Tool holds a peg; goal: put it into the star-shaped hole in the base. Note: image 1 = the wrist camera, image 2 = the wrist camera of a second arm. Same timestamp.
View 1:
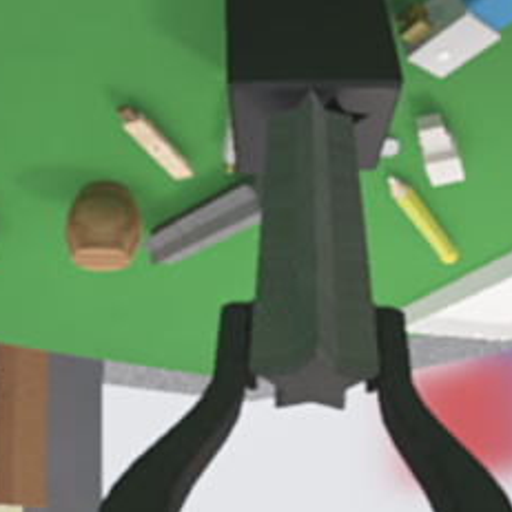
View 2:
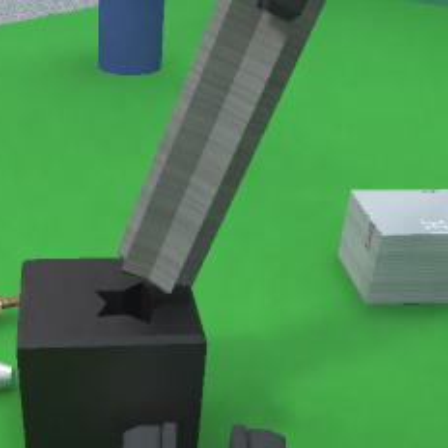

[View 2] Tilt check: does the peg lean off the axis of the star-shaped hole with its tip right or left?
Left

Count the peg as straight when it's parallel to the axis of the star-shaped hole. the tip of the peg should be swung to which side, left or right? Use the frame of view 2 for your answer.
right

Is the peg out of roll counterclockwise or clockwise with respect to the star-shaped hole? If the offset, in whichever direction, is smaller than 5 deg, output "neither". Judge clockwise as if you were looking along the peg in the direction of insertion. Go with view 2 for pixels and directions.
neither

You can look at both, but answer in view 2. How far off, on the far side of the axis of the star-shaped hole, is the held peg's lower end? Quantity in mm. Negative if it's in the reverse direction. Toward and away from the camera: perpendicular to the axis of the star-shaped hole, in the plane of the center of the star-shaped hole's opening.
7.2

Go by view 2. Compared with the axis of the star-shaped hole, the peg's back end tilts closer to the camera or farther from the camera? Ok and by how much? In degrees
Farther, 7.4 deg
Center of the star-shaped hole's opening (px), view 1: x=330, y=122
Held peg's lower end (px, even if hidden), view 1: x=309, y=123
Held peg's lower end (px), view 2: x=150, y=275
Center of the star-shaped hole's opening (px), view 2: x=131, y=302
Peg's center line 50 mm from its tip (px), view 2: x=232, y=86
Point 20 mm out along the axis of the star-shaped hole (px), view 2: x=133, y=230
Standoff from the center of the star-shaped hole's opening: 4.4 mm
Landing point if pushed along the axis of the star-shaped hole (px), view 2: x=150, y=289
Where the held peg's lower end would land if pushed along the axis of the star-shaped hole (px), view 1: x=308, y=111

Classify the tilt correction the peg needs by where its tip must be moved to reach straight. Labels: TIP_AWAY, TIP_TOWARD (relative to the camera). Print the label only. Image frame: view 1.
TIP_TOWARD

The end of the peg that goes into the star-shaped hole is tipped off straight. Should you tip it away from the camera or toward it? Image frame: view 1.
toward

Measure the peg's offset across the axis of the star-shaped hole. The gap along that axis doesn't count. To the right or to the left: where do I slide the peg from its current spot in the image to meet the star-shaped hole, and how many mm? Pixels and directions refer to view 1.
To the right, 5.8 mm

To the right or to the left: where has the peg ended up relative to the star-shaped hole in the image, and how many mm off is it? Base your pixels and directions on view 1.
To the left, 5.8 mm
